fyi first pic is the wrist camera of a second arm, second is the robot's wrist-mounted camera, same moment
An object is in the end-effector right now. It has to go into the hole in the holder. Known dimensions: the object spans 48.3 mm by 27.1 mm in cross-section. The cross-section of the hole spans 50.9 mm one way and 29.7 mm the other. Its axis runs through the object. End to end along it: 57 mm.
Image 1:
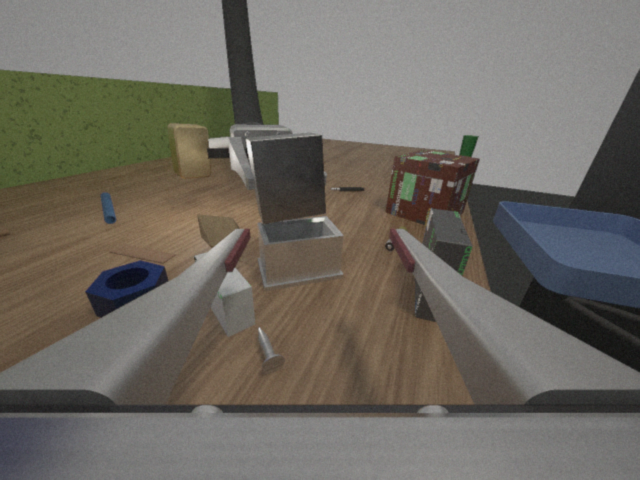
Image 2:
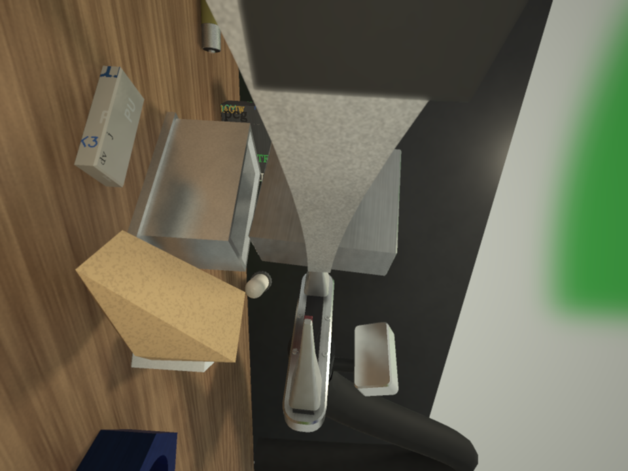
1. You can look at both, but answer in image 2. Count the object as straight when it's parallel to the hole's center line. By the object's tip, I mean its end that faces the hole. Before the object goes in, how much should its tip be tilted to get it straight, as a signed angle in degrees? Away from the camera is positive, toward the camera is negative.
-5°

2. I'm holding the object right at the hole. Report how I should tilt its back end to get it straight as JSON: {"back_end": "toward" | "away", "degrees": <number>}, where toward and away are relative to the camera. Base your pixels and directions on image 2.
{"back_end": "away", "degrees": 5}

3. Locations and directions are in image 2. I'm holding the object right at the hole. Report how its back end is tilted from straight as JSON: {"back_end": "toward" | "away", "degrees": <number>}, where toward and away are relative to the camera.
{"back_end": "toward", "degrees": 5}

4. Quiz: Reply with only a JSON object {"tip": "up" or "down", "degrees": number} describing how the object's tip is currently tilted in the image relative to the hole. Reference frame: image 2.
{"tip": "up", "degrees": 2}

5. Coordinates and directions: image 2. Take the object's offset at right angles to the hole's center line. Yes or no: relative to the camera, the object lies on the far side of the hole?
No
